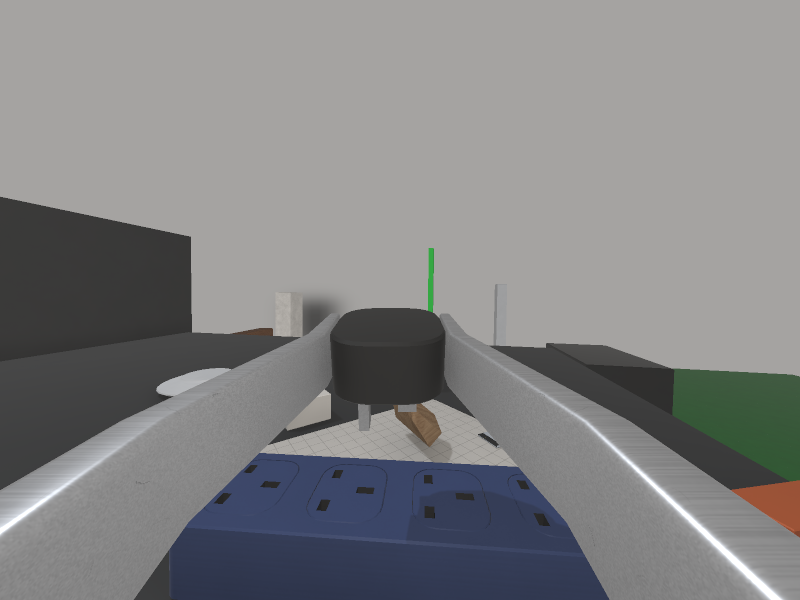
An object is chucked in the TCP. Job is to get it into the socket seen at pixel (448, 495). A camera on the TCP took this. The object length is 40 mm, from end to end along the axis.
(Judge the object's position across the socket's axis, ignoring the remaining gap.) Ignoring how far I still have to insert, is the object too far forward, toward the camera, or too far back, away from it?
It's too far forward.
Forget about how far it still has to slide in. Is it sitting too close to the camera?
Yes
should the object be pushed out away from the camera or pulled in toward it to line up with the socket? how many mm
pushed out away from the camera, 12 mm
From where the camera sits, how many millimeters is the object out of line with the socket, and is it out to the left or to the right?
27 mm, to the left
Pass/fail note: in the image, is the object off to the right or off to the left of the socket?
Off to the left
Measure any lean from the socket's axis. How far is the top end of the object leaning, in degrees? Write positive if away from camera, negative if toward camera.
-11.2°
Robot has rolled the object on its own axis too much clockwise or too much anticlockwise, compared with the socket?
anticlockwise
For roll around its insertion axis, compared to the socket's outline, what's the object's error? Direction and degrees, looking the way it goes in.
Counterclockwise 4.1°
